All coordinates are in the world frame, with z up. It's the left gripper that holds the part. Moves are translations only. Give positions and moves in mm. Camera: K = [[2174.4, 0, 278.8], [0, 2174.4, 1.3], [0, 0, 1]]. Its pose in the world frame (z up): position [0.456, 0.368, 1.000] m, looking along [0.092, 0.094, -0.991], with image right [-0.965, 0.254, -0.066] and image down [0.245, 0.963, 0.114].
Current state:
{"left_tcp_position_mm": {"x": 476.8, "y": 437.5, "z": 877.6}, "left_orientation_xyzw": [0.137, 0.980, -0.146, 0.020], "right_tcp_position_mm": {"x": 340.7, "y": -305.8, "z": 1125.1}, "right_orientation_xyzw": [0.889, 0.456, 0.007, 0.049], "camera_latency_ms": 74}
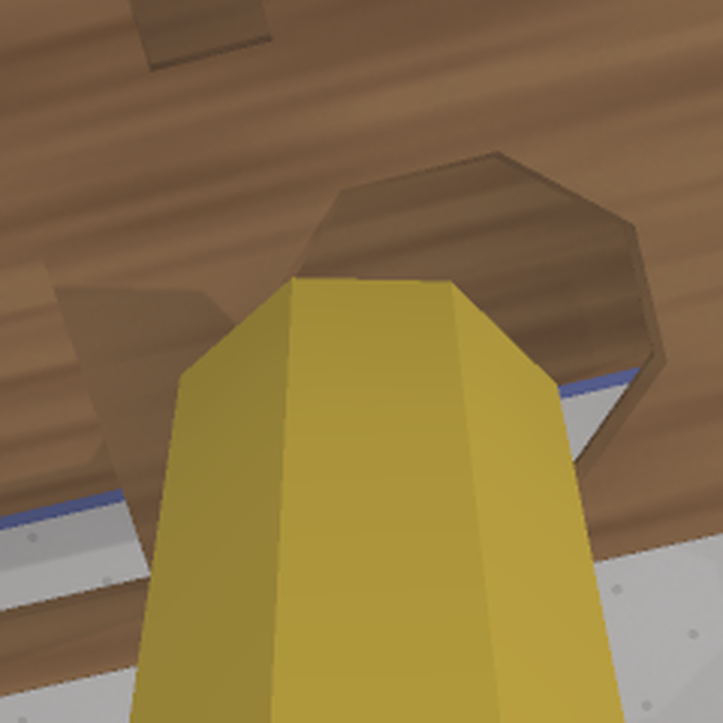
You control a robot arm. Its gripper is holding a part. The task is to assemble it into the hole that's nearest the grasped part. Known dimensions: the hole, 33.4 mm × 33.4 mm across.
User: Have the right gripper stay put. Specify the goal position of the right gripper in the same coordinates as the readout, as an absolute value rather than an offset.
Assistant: {"x": 340.7, "y": -305.8, "z": 1125.1}

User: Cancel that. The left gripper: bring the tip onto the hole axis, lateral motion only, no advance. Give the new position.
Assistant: {"x": 466.7, "y": 436.8, "z": 877.8}

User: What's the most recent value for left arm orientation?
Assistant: [0.137, 0.980, -0.146, 0.020]
